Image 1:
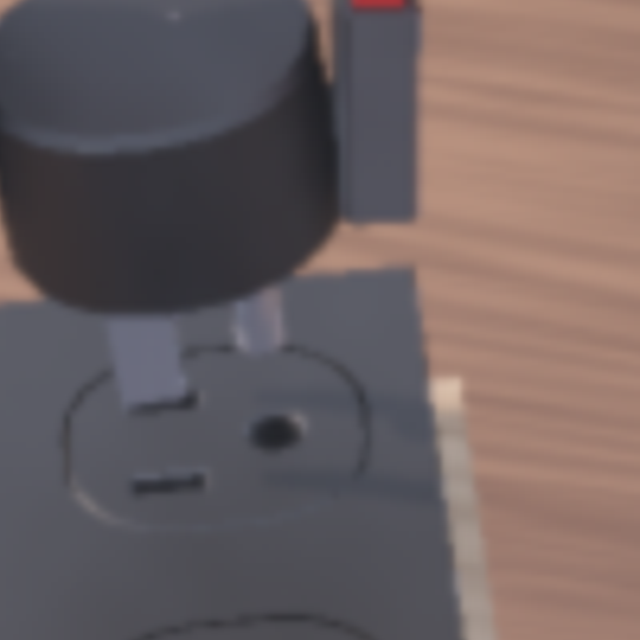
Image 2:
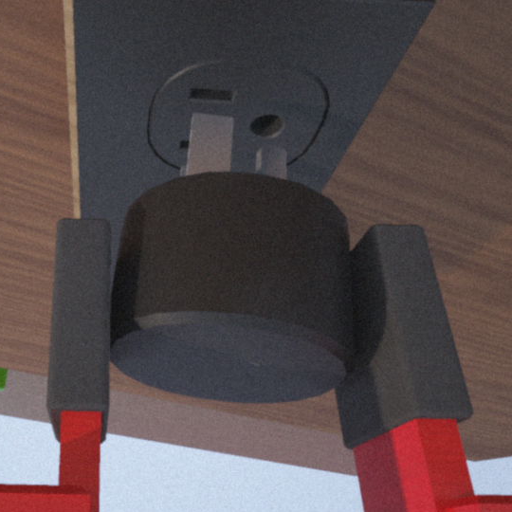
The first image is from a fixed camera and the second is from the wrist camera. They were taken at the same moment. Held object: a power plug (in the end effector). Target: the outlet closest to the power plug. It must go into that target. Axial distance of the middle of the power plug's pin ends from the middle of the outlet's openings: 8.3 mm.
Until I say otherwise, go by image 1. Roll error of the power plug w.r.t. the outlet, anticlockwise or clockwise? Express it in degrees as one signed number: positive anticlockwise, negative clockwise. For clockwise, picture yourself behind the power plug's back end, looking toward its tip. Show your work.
Across its tip, its midline runs from [121, 364] to [284, 340]
Matched to the outlet, that would run from [121, 364] to [284, 340]
So it's rolled about 0°
=> 0
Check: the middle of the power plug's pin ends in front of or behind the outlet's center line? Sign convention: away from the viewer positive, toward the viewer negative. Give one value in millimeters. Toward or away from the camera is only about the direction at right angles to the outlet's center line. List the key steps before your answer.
Image 1: tip at [203, 352], outlet at [216, 436]
Image 2: tip at [236, 147], outlet at [233, 125]
Let g be the gap along the axis, d the offset away from image 1's camera, and s the offset to the right in image 1
s ≈ -0.5 mm
In image 1 it looks 8.6 mm out along the axis: 0.76 g + 0.65 d = 8.6
In image 2 it looks 3.7 mm out along the axis: 0.73 g - 0.66 d + 0.16 s = 3.7
Solving: g = 8.3 mm, d = 3.5 mm
=> 3.5
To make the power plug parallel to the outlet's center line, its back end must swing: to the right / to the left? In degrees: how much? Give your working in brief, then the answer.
Tip at [203, 352]
30 mm back along its center line: [158, 119]
If it were straight, that would be at [180, 117]
The difference has a component of 22.8 px to the left
At about 10.43 px/mm, that's 22.8 / 10.43 = 2.2 mm
Its back end leans asin(2.2 / 30) = 4° that way, so its tip points to the right
=> right, 4 deg
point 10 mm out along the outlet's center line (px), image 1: [209, 361]
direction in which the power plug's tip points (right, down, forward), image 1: [0.02, 0.79, 0.62]
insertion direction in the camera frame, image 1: [-0.05, 0.80, 0.60]
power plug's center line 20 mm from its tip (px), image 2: [229, 249]
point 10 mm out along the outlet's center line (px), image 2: [234, 169]
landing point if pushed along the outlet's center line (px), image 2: [234, 110]
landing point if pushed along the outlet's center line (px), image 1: [209, 414]
